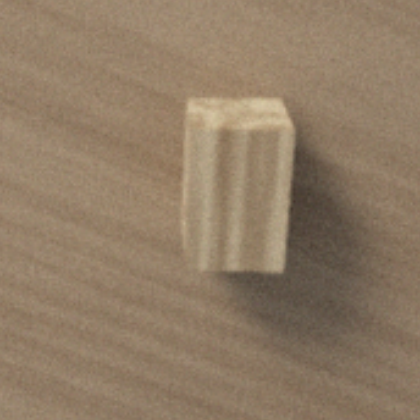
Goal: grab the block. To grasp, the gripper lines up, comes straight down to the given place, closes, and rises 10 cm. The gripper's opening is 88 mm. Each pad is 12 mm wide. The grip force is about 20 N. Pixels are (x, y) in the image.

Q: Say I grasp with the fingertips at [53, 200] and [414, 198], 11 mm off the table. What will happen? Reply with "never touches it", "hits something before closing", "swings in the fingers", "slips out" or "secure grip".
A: secure grip
